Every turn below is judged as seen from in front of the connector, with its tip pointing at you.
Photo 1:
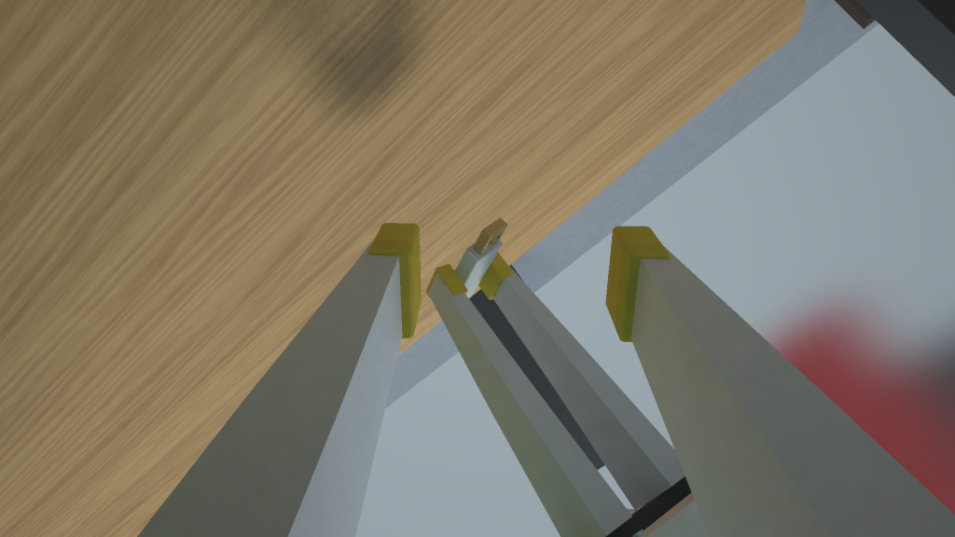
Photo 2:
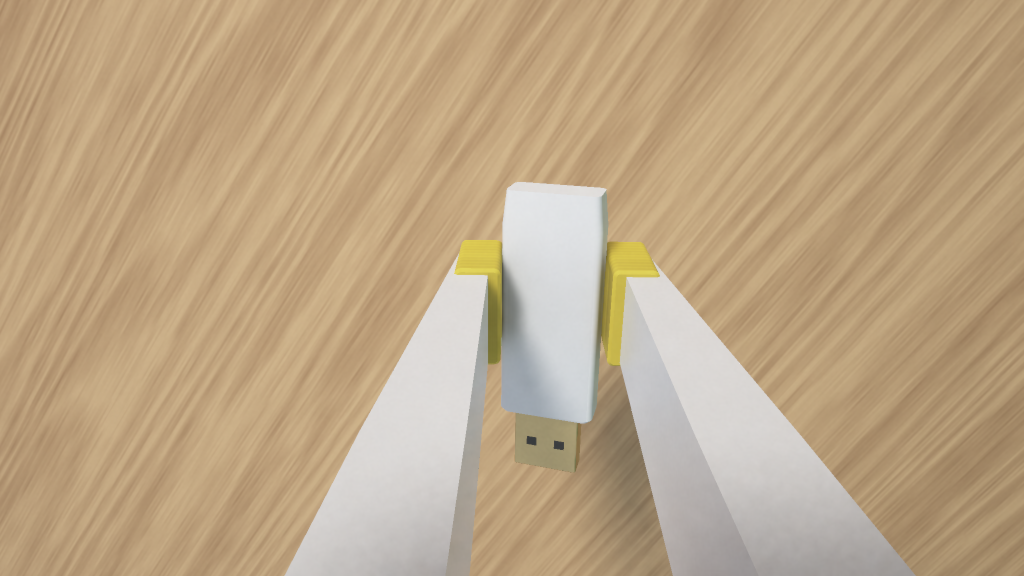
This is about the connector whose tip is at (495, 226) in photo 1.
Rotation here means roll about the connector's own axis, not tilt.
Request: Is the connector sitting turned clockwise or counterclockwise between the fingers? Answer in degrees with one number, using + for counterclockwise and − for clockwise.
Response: 15
